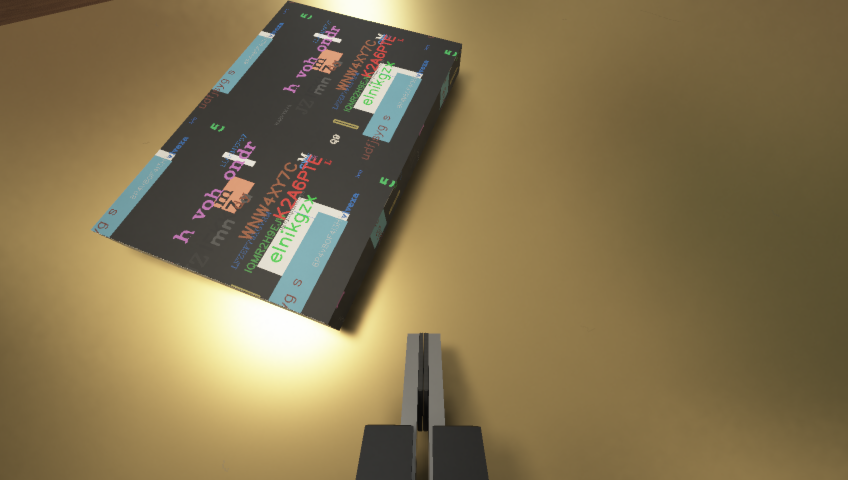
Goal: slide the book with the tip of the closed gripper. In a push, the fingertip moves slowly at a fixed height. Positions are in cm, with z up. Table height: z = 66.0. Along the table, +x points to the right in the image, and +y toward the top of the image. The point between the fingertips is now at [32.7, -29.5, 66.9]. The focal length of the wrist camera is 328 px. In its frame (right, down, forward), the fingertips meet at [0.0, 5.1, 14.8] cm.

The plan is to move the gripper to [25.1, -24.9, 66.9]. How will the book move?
It slides, and turns clockwise by about 20° (seen from above).

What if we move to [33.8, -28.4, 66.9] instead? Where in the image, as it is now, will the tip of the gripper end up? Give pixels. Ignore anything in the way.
[447, 327]
